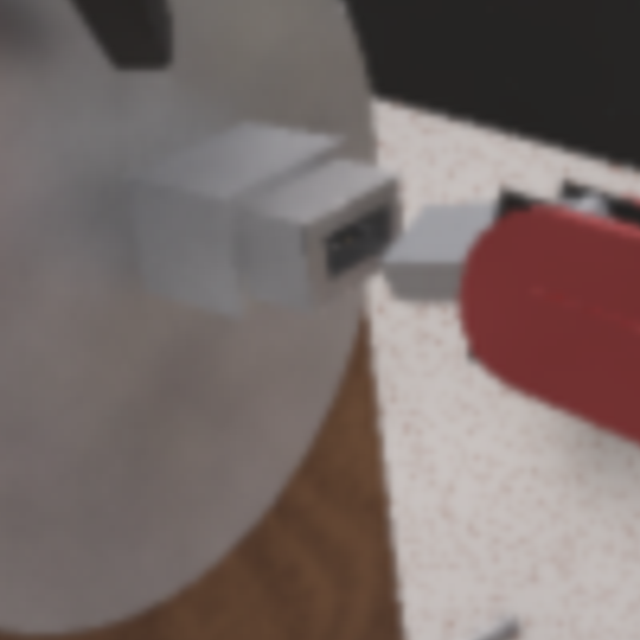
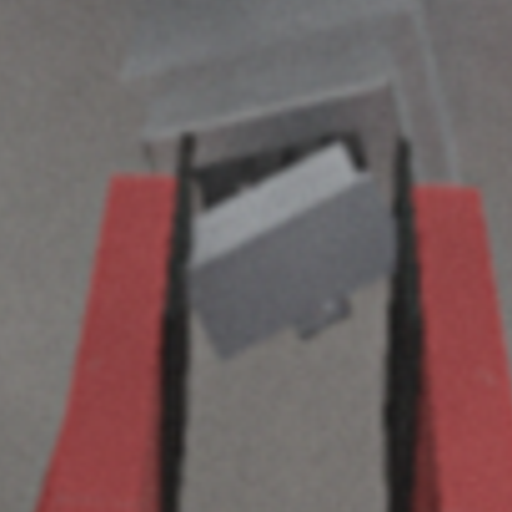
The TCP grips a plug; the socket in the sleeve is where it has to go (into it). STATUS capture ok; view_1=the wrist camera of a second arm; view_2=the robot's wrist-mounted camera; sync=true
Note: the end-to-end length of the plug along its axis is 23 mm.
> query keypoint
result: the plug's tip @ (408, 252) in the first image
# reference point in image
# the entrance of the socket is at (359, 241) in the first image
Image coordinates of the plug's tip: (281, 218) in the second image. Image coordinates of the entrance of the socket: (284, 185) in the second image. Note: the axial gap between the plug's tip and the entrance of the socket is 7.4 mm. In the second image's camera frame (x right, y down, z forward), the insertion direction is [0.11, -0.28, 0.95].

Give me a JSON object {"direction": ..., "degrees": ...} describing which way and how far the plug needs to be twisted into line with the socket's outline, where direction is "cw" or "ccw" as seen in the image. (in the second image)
{"direction": "cw", "degrees": 13}

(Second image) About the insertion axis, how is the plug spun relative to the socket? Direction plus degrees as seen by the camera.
CCW 13°

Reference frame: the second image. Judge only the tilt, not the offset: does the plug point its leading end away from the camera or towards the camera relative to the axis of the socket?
away

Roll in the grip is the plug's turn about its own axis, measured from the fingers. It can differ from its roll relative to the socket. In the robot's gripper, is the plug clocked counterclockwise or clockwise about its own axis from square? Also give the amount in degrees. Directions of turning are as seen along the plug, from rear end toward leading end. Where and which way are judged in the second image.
30 degrees counterclockwise
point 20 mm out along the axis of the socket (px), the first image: (497, 272)
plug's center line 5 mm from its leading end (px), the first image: (444, 252)
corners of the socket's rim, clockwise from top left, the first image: (323, 237), (388, 201), (392, 244), (329, 282)
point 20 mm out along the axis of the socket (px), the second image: (273, 277)
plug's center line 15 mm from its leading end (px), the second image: (290, 249)
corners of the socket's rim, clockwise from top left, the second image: (192, 167), (358, 128), (378, 204), (212, 242)
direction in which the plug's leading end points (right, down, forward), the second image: [0.03, -0.10, 0.99]
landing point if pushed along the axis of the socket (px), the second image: (284, 186)
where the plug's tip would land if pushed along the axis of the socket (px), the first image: (359, 241)
